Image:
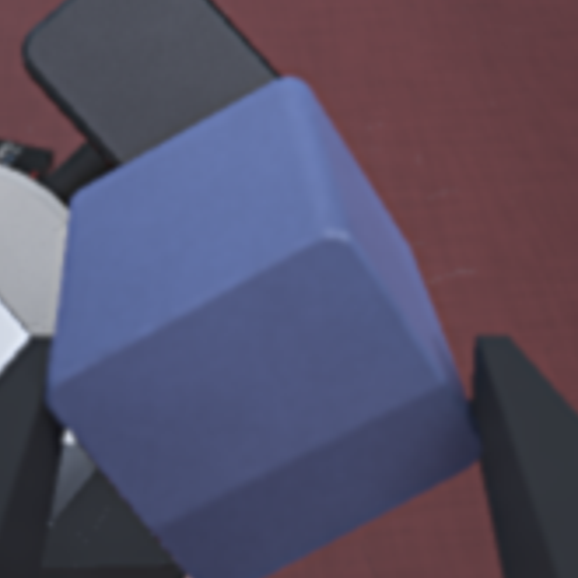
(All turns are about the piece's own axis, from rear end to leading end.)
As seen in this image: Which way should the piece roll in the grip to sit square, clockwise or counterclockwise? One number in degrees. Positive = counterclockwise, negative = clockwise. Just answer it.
-29.1
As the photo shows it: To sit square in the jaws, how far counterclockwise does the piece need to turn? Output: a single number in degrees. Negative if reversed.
-29.1
